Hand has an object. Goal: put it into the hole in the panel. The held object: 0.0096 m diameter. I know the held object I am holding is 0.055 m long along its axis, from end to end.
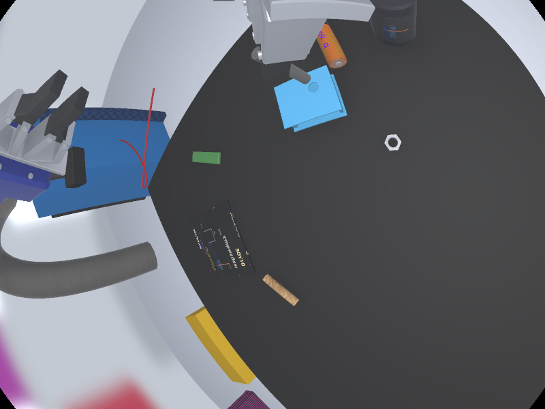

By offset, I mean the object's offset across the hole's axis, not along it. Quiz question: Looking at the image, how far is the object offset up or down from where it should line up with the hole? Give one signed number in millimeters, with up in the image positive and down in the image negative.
+2.7 mm
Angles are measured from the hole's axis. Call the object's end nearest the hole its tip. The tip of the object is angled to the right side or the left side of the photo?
It is angled to the right side.
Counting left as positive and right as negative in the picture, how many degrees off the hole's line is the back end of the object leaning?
9.3°
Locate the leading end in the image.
[305, 78]
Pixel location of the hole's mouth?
[313, 87]
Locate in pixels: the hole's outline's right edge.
[318, 86]
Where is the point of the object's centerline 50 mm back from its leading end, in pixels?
[261, 55]
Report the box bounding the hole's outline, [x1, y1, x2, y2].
[308, 82, 318, 92]
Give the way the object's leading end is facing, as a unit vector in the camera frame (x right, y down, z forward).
[0.67, -0.14, 0.73]
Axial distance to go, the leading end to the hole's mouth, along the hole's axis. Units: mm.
14.2 mm
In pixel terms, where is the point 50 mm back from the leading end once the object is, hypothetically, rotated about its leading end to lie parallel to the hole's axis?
[272, 52]
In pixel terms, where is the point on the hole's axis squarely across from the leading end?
[307, 81]
